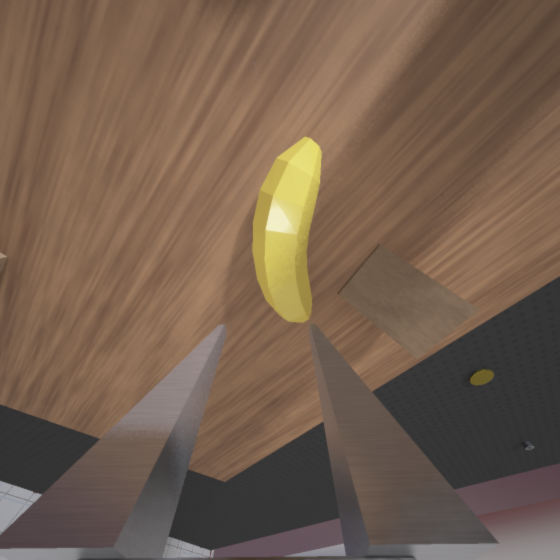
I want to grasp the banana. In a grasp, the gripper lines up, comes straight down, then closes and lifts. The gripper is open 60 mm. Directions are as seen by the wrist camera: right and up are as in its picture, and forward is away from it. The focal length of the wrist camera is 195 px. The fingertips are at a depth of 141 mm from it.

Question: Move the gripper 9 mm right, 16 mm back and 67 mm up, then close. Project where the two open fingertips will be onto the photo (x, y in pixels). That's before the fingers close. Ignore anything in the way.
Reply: (233, 230) and (327, 228)

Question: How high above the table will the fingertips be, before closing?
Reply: 9 mm

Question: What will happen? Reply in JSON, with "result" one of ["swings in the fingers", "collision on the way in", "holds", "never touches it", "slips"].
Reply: {"result": "holds"}
